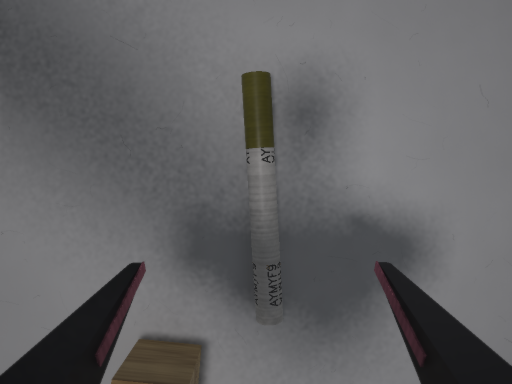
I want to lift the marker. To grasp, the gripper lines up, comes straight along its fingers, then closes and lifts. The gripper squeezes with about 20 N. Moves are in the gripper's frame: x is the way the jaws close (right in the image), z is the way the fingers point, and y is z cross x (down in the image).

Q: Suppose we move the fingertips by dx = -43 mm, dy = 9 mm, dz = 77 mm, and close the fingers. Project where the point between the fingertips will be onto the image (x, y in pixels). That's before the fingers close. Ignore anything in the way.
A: [185, 196]

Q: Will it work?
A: No.
